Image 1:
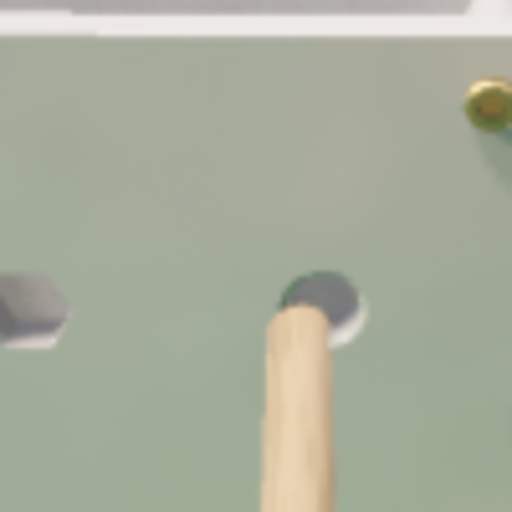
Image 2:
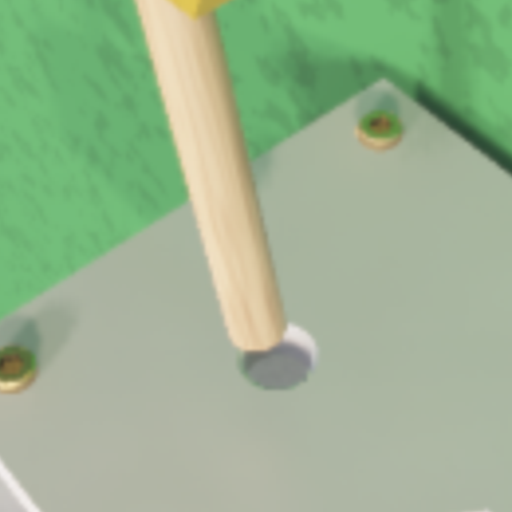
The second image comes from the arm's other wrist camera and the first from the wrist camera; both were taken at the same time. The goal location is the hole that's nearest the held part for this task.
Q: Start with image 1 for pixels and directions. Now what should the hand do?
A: Tilt the held part's rear end 6° to the left and 4° away from the viewer, pivoting on its leading end. Shift the held part 1.5 mm to the right and 2.2 mm away from the viewer. Then push it straight in.
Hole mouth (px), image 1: (323,309)
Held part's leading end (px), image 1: (299,331)
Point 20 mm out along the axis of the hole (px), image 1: (294,462)
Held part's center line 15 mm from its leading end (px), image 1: (298,440)
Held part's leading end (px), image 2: (258,330)
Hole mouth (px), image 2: (276,356)
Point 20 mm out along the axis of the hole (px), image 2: (267,204)
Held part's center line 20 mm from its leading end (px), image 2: (214,155)
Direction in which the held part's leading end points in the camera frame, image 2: [0.18, 0.68, 0.71]
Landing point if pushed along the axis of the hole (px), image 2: (262,379)
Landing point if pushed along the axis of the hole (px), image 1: (309,283)

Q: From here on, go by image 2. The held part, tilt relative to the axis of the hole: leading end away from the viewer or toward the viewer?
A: Toward

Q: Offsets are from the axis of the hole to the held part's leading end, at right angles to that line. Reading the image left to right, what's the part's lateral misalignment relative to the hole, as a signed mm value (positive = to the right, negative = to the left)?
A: -1.3 mm

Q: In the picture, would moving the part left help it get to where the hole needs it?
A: No

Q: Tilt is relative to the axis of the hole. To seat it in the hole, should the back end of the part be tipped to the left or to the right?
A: right

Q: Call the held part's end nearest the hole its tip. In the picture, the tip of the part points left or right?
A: right
